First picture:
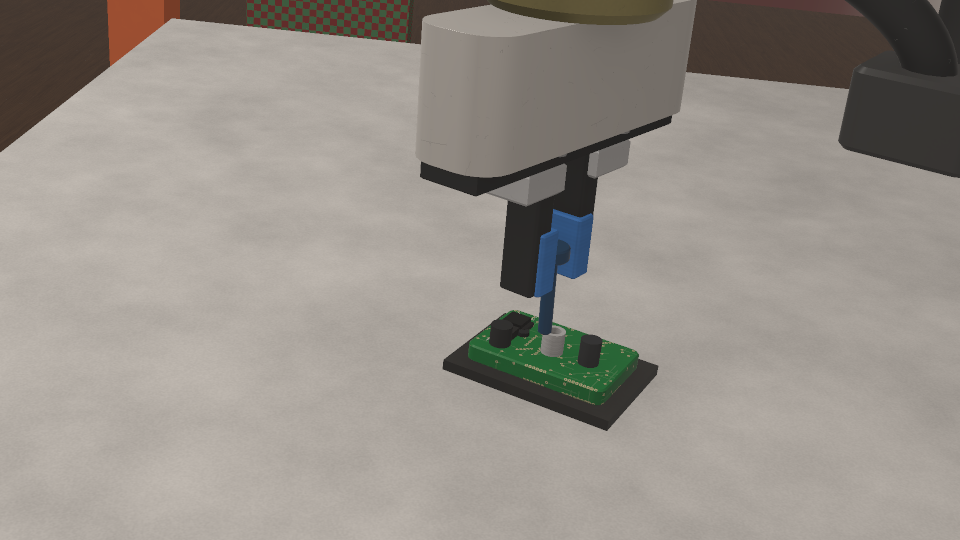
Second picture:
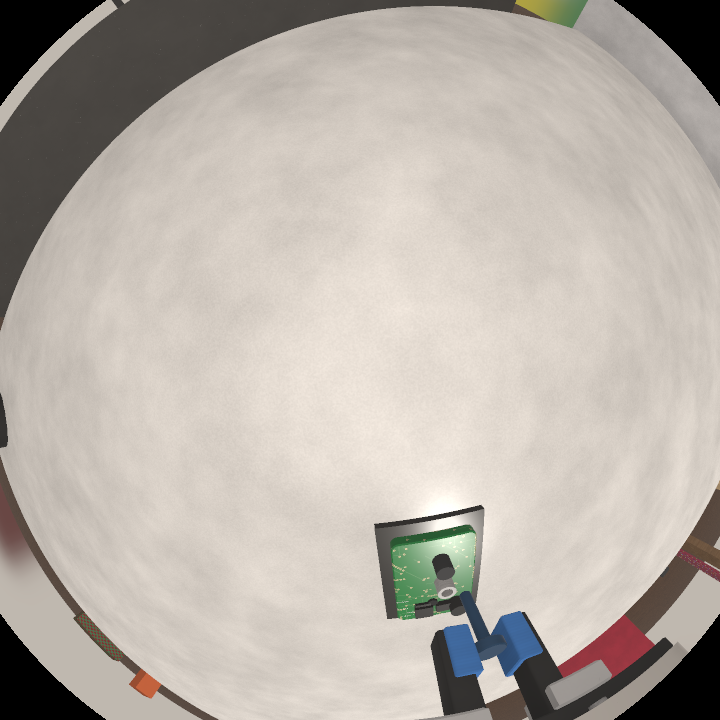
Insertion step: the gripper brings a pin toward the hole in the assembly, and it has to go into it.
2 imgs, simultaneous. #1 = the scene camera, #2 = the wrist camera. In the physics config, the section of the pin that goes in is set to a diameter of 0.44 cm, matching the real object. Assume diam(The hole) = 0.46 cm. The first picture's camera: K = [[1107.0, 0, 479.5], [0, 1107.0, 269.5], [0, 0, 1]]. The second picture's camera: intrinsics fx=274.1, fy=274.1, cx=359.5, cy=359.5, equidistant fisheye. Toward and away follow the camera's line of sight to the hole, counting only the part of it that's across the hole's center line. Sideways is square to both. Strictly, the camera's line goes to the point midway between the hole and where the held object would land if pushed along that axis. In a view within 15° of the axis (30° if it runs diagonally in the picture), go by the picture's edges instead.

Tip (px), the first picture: (544, 332)
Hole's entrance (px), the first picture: (554, 330)
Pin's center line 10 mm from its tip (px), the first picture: (547, 304)
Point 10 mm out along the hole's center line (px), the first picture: (558, 303)
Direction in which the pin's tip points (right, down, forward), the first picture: [-0.05, 0.90, 0.43]
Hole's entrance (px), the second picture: (447, 593)
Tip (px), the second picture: (464, 593)
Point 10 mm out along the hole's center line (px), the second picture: (453, 610)
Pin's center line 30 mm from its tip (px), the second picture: (490, 652)
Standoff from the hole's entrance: 1.7 mm
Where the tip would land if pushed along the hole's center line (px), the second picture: (463, 590)
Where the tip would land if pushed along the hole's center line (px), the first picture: (543, 337)
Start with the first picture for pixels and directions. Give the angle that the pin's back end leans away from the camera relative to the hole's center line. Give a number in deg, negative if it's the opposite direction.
-1
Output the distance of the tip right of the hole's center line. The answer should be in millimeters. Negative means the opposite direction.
-3.1
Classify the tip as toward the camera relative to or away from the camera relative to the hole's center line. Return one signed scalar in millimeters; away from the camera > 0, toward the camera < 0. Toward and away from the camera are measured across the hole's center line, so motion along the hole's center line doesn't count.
-5.6
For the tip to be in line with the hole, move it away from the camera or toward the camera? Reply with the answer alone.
Away
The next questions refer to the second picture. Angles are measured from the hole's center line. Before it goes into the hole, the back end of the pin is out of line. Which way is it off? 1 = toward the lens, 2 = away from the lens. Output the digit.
2
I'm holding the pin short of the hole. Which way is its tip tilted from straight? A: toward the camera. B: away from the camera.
A
